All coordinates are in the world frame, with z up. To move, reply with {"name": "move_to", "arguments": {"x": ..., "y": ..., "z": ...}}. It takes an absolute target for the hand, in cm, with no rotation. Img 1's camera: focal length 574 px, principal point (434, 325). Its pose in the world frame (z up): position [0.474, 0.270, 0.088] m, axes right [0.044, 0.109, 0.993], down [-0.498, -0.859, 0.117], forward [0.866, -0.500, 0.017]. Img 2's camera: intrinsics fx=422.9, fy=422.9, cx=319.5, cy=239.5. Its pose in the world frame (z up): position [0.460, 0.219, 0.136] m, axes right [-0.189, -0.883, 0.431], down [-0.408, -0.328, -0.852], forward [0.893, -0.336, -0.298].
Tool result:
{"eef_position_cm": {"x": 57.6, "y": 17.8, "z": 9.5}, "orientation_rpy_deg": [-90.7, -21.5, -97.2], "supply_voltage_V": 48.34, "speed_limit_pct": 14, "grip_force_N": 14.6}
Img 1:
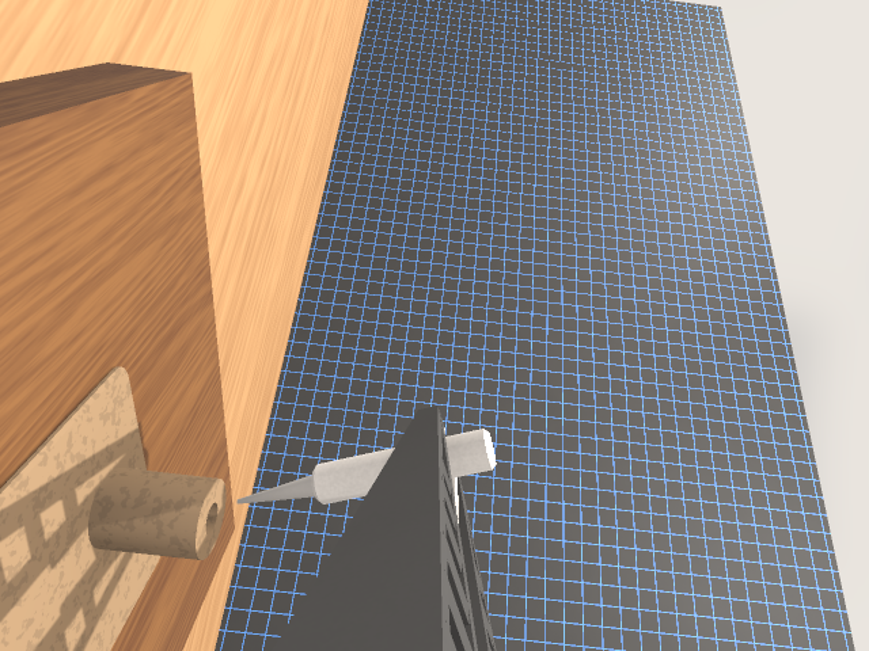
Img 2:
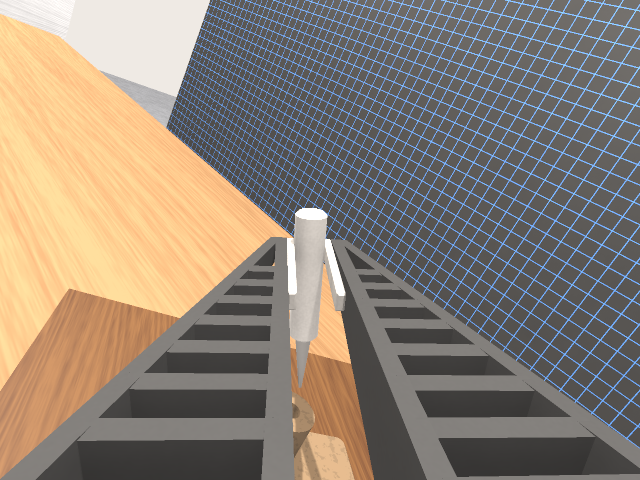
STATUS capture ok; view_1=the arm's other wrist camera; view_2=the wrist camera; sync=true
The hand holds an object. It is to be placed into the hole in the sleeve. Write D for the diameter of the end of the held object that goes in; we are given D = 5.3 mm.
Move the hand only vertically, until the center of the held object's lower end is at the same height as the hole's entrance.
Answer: {"name": "move_to", "arguments": {"x": 57.6, "y": 17.8, "z": 9.2}}
